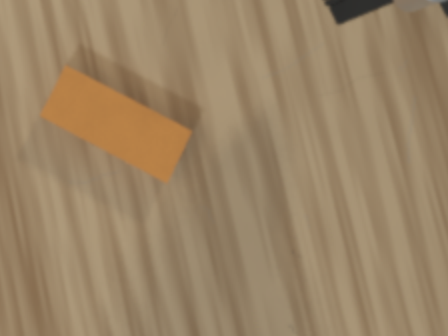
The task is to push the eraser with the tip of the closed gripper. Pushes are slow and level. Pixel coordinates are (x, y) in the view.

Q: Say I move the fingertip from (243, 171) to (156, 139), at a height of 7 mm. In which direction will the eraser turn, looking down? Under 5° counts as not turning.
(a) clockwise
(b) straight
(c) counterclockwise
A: b
